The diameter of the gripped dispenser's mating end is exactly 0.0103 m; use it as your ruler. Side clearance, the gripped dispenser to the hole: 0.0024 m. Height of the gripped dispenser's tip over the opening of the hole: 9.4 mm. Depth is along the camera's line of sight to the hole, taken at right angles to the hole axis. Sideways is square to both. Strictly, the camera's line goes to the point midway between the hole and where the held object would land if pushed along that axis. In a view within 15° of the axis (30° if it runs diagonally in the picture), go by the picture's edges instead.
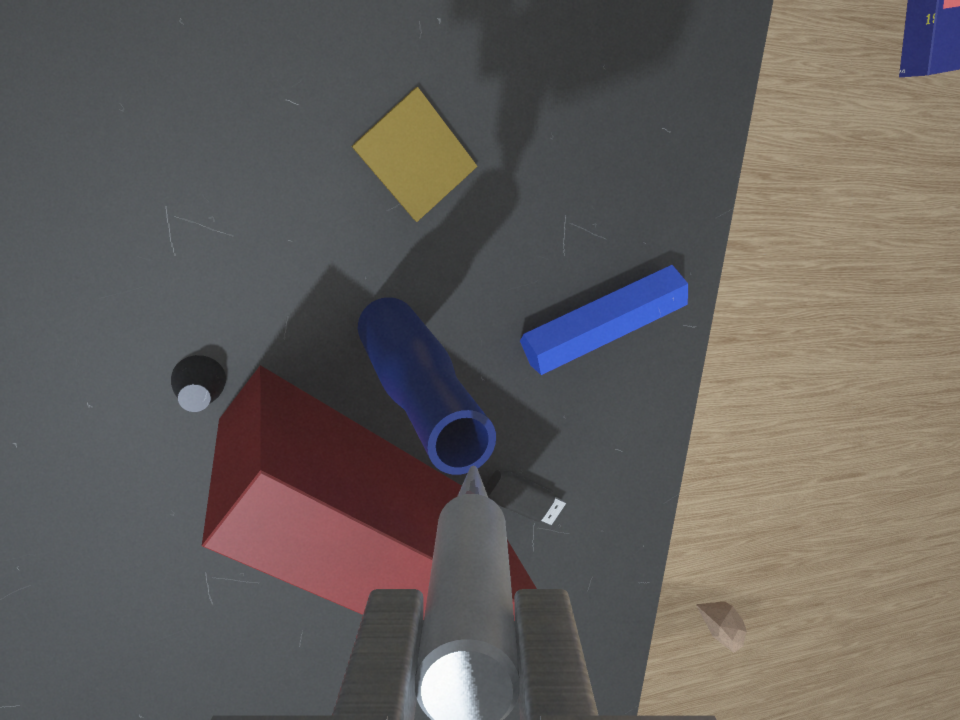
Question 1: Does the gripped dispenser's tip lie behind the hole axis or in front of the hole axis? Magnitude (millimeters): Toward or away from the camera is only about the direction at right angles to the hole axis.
behind, 3 mm
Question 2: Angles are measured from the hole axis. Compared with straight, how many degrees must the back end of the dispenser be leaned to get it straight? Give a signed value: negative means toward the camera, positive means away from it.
+17°
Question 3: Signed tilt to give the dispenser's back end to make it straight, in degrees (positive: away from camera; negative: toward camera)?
+17°
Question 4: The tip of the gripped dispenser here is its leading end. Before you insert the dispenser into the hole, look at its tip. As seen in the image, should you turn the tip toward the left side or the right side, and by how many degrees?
The left side, 11 degrees
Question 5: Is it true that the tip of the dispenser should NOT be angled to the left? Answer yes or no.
no
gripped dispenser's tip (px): (473, 469)
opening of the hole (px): (462, 442)
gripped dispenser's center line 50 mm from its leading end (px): (470, 569)
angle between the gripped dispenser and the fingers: 0 degrees
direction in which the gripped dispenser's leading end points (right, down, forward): [0.00, -0.19, 0.98]
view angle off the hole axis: 32 degrees
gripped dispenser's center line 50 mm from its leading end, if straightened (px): (554, 598)
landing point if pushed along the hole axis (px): (463, 452)
